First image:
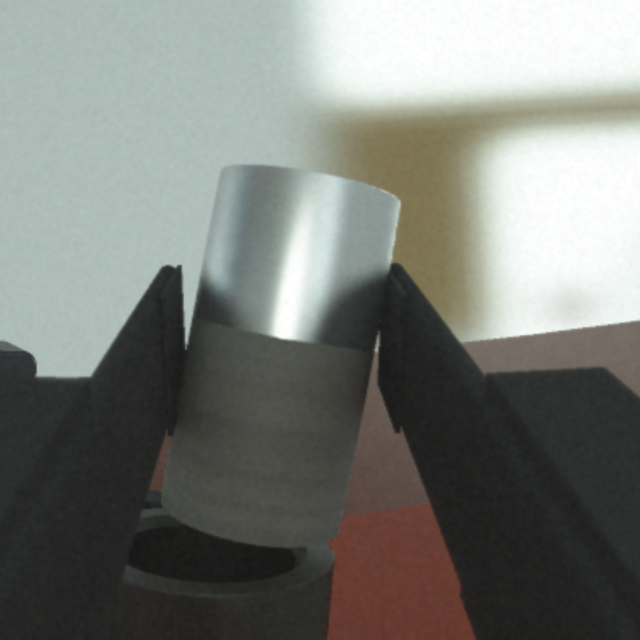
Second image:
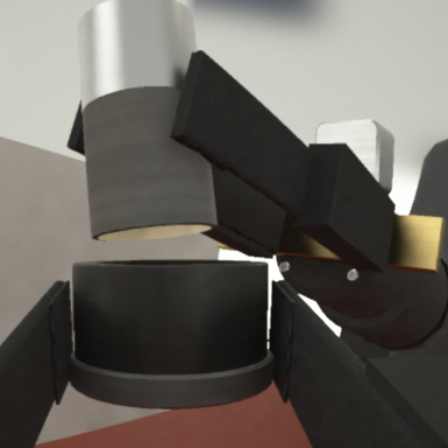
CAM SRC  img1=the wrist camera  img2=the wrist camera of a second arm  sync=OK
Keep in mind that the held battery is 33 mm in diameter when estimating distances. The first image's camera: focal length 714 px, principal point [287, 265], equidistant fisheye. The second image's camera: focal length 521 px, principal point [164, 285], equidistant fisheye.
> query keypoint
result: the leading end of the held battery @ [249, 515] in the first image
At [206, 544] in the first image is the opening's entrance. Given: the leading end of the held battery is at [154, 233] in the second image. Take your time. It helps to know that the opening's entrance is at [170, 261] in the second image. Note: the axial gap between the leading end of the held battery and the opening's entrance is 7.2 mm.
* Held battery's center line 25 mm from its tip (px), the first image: [274, 384]
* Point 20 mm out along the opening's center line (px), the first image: [211, 442]
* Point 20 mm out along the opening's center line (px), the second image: [169, 181]
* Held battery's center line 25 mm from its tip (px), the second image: [146, 141]
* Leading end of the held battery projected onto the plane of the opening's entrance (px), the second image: [154, 261]
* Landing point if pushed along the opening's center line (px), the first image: [247, 551]

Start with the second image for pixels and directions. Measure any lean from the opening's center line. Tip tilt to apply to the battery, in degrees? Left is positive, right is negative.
+5°

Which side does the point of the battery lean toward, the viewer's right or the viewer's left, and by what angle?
The viewer's right, 5°

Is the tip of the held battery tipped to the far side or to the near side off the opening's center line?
Near side

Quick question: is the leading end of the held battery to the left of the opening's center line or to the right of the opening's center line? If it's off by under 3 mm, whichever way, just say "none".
Left

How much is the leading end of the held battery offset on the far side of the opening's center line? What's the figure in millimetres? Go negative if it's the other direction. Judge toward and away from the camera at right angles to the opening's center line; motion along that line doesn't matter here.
7.3

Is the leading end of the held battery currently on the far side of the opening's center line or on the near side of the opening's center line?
Far side
